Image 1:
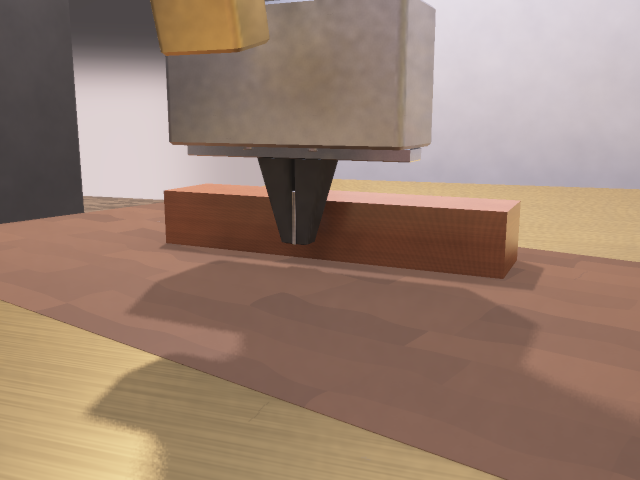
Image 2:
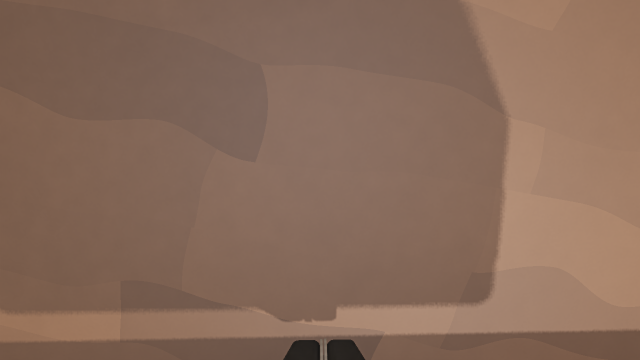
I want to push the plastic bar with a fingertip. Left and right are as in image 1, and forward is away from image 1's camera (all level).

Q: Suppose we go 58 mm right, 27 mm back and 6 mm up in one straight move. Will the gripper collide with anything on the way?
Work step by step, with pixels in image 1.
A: Path of the gripper's tip: (298, 242) to (422, 240)
Height above the table: 12 mm to 18 mm
Nothing is in the way.
Answer: No.
